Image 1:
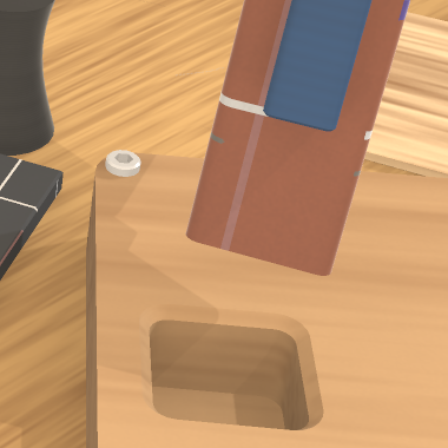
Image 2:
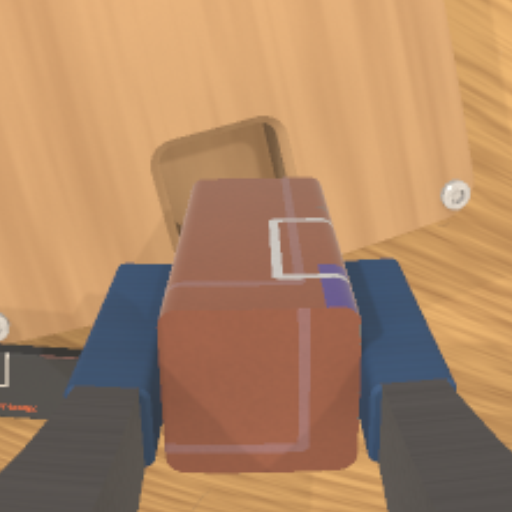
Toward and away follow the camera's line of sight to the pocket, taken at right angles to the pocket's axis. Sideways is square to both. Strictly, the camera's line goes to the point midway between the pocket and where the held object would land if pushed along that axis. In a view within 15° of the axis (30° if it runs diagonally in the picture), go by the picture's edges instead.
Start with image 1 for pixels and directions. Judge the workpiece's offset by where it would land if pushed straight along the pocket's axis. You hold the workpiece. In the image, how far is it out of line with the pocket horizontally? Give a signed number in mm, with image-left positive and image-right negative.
-2 mm

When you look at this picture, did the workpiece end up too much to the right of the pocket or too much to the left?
right

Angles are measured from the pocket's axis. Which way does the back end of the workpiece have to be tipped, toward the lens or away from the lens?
Toward the lens

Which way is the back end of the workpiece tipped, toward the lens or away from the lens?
Away from the lens

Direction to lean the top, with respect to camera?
Toward the camera.

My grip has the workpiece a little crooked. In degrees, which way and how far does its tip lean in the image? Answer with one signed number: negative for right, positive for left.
4°

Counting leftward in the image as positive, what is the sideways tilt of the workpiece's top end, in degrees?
-4°

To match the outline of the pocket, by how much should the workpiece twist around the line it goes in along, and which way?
Anticlockwise, 12°.
